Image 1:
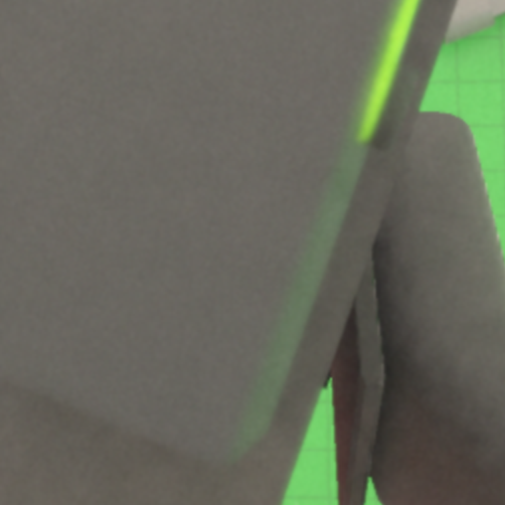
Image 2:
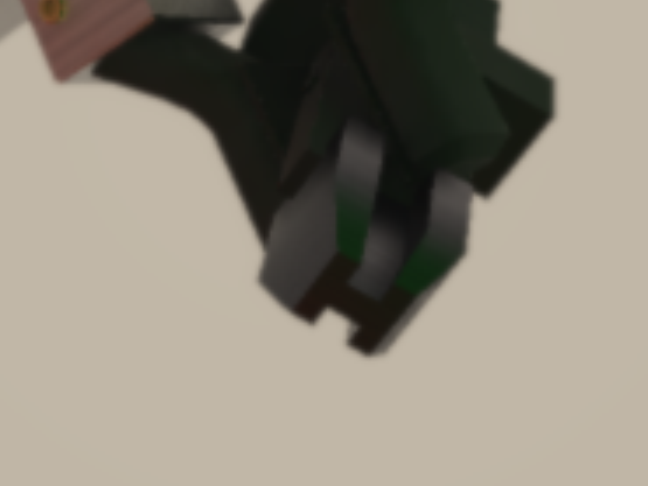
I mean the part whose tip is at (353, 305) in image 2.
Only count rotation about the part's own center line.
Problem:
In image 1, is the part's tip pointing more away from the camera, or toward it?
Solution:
Away
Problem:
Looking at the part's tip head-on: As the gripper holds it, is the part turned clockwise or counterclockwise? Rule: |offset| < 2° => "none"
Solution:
Counterclockwise
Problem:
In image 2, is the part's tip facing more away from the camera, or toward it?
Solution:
Toward
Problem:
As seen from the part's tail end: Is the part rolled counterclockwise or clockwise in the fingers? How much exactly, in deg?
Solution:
19.6° clockwise
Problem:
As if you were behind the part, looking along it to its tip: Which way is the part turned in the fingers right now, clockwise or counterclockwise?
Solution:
Clockwise
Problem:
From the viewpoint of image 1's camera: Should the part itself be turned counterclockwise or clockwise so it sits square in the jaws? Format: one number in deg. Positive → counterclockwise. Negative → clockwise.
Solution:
19.6
